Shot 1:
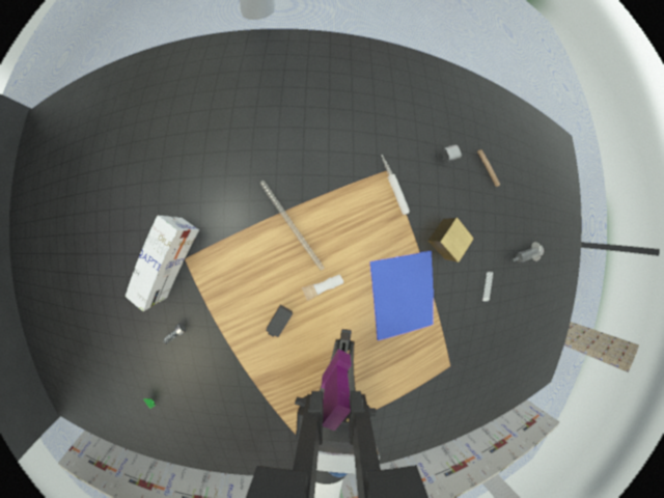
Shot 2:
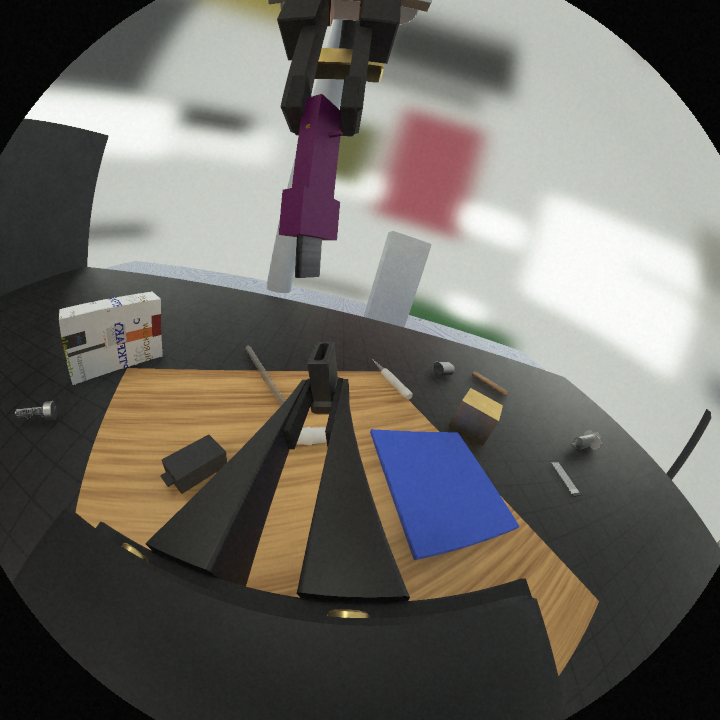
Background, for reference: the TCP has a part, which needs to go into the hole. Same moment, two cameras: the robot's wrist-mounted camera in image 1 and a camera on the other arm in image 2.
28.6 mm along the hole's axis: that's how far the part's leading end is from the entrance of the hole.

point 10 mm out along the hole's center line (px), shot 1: (342, 354)
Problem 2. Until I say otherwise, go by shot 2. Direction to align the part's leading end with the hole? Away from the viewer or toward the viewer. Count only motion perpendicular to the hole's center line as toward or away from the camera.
toward
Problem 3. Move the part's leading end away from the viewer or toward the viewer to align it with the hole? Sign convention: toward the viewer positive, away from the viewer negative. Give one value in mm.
10
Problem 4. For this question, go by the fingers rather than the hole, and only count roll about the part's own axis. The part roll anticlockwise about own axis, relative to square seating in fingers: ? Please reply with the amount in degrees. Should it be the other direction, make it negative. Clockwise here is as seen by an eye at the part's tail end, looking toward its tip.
-28
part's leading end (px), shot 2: (307, 277)
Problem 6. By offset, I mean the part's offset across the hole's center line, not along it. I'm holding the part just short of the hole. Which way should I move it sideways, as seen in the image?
Right.
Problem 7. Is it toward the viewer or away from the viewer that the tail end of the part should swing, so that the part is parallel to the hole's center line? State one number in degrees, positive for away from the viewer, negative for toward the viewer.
-4
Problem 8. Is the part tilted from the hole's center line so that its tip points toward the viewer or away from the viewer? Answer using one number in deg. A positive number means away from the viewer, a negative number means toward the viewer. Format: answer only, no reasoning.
-4
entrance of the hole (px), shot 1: (343, 349)
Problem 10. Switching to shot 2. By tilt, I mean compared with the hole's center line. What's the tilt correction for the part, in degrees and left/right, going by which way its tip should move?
8° right
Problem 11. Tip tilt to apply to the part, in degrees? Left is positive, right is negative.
-8°
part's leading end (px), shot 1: (335, 356)
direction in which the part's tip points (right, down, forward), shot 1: [0.01, -0.01, 1.00]
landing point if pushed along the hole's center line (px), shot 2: (314, 342)
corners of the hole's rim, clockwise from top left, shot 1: (342, 341), (346, 342), (344, 356), (340, 356)
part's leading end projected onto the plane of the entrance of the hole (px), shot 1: (339, 340)
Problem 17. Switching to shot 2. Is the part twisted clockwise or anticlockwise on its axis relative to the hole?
clockwise
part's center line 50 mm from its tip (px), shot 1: (335, 389)
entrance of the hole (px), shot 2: (321, 351)
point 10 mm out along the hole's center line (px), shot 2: (319, 327)
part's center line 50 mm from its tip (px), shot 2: (317, 159)
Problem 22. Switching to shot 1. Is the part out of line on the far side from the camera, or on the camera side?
On the camera side, 9 mm.
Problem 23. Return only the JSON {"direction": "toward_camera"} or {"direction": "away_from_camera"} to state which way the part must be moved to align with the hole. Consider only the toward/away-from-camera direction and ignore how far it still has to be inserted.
{"direction": "away_from_camera"}
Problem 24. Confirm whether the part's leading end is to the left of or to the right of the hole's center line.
left
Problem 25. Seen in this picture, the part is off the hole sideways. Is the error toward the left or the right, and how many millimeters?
Toward the left, 5 mm
